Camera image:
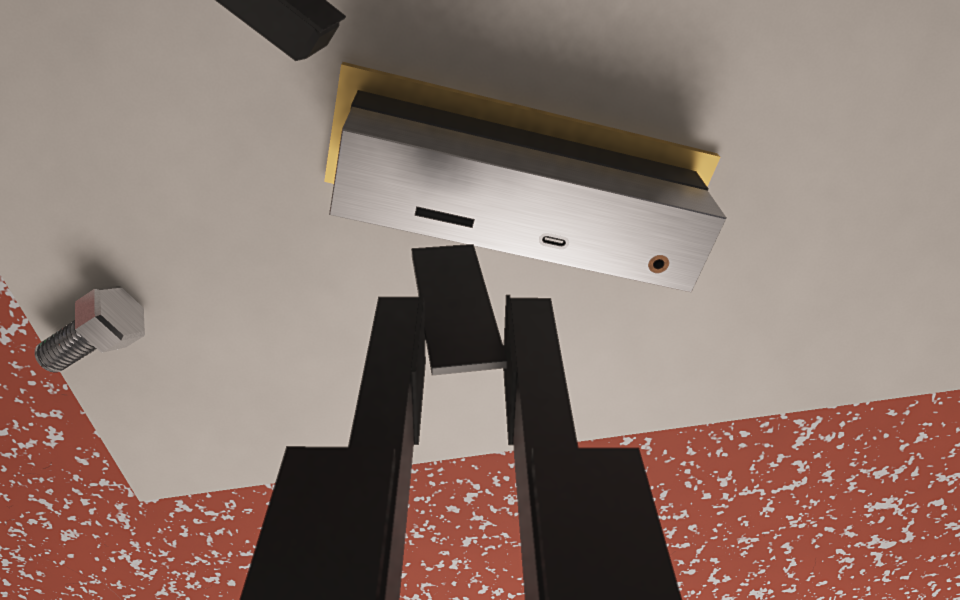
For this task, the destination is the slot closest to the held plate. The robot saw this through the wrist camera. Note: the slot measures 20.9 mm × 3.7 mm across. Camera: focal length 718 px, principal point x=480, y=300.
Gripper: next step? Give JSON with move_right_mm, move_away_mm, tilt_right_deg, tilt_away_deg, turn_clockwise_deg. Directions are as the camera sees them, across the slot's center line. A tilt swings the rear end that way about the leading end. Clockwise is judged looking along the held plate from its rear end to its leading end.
{"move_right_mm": 0.0, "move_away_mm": -0.1, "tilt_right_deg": -10, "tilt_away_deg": -6, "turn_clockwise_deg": 13}
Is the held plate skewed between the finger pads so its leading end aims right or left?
left
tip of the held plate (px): x=442, y=249
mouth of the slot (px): x=444, y=217
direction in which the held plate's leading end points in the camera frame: [-0.17, -0.62, 0.77]
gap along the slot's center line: 23 mm
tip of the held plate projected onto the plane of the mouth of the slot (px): x=444, y=217
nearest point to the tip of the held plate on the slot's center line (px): x=442, y=249
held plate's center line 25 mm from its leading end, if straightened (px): x=439, y=289
